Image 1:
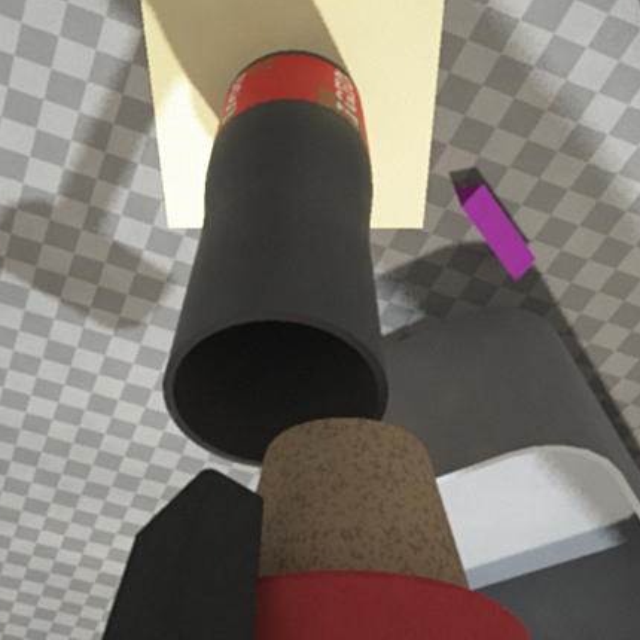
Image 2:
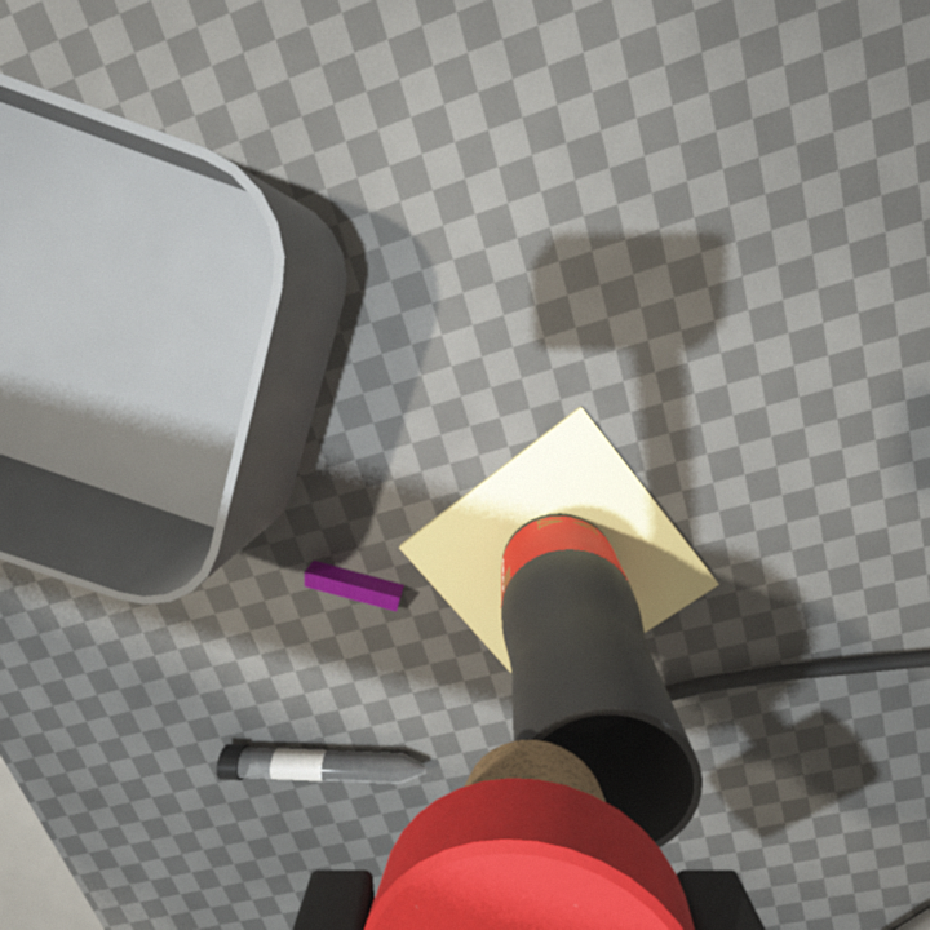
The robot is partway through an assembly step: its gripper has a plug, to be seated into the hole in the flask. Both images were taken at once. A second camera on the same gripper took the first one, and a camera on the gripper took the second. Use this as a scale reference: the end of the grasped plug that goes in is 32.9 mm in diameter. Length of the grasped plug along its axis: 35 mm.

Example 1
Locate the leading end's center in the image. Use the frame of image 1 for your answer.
(346, 461)

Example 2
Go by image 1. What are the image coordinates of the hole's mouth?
(275, 396)

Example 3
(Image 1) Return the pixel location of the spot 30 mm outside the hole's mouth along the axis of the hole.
(261, 613)

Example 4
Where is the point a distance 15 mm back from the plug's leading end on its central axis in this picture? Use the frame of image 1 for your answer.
(349, 571)

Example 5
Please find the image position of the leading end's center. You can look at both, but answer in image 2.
(533, 804)

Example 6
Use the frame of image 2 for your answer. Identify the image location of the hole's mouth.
(607, 786)

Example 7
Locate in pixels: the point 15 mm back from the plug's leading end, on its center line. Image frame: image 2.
(531, 872)

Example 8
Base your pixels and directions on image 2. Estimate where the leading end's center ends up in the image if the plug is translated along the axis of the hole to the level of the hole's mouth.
(532, 784)

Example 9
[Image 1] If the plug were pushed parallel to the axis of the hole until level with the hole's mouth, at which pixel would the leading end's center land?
(345, 435)

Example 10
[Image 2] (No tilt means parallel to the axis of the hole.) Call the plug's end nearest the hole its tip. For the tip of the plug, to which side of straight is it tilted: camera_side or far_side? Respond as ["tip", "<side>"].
["tip", "far_side"]

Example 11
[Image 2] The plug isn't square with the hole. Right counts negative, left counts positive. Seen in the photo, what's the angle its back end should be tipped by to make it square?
-3°
